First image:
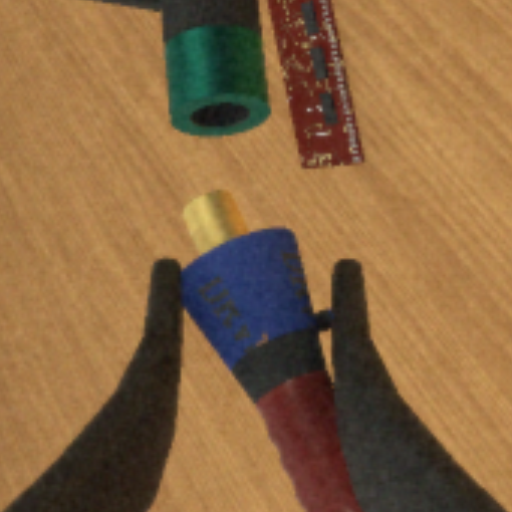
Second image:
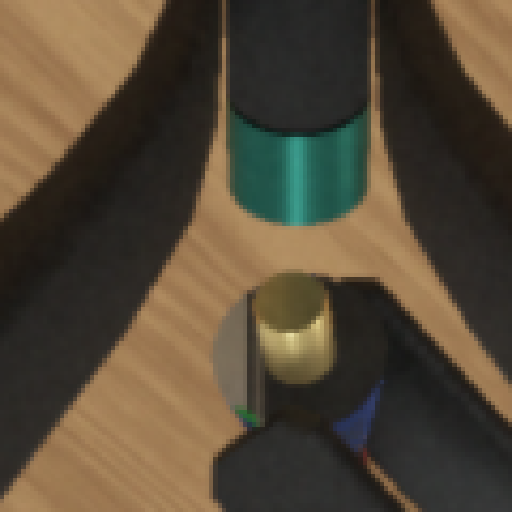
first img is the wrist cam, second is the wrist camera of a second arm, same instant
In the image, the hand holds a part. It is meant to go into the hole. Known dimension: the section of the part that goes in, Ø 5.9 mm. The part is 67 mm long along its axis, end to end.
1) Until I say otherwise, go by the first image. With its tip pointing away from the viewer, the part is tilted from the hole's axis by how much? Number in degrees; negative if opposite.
0
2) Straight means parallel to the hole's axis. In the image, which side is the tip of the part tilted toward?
Left
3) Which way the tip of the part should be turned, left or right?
It should be turned to the right.
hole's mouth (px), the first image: [220, 115]
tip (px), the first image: [206, 203]
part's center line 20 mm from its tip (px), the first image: [282, 369]
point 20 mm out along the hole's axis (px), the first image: [236, 288]
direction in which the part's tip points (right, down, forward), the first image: [-0.41, -0.80, 0.43]
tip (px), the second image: [290, 301]
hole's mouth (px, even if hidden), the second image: [298, 179]
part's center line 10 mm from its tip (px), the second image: [302, 368]
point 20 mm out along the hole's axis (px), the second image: [298, 377]
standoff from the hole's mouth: 10 mm
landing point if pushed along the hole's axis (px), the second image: [290, 198]
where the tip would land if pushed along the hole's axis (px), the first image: [198, 117]
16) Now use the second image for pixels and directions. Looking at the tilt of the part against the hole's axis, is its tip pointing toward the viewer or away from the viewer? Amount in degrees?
17° toward
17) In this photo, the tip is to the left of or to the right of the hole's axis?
left
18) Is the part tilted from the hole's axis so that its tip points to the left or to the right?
left
